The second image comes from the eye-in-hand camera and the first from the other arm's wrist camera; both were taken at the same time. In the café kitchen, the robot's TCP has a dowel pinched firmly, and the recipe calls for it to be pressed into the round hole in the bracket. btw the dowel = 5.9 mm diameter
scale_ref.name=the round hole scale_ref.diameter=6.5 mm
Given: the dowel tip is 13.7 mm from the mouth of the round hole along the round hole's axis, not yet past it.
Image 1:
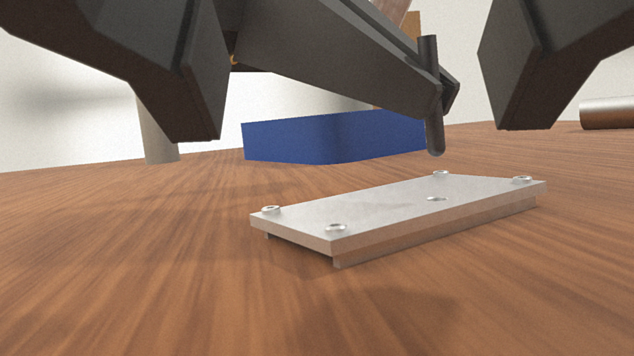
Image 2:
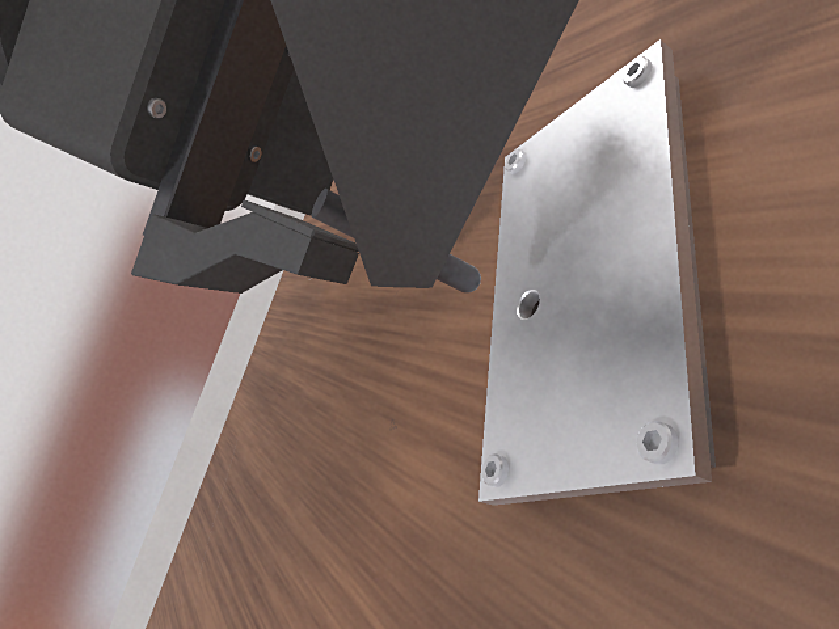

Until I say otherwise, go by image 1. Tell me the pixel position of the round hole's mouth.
(436, 198)

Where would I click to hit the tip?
(436, 156)

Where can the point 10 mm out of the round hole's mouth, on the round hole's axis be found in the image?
(435, 168)

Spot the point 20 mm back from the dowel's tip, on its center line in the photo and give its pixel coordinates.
(431, 93)

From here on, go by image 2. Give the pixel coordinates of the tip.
(477, 284)

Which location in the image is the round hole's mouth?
(528, 304)

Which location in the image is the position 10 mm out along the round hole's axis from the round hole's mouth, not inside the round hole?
(493, 287)

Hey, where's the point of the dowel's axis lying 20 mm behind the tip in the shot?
(398, 243)

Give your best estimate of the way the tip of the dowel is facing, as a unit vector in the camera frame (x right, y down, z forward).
[0.81, 0.37, 0.45]

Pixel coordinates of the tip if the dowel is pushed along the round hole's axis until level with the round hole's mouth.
(525, 307)

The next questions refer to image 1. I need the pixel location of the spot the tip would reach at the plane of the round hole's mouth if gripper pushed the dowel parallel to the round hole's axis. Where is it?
(439, 198)

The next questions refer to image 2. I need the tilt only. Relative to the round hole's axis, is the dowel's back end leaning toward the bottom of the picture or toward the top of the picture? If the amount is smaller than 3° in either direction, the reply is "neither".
neither

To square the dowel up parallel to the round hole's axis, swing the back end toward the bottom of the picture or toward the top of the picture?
Down

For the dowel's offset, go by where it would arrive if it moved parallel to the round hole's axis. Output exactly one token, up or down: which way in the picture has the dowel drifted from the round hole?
down

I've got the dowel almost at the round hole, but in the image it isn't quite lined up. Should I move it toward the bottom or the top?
top

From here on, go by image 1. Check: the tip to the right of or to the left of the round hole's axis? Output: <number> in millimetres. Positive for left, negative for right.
-0.8
